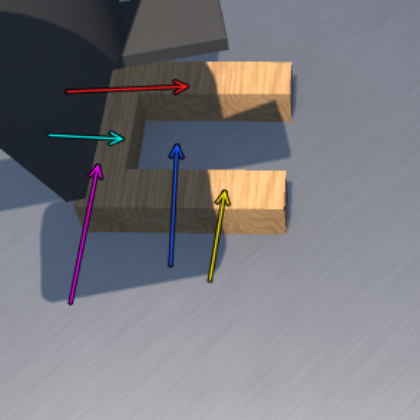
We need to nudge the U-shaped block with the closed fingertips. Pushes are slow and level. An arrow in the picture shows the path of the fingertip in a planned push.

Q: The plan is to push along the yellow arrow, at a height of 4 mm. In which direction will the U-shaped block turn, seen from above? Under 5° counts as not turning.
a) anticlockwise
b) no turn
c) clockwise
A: a
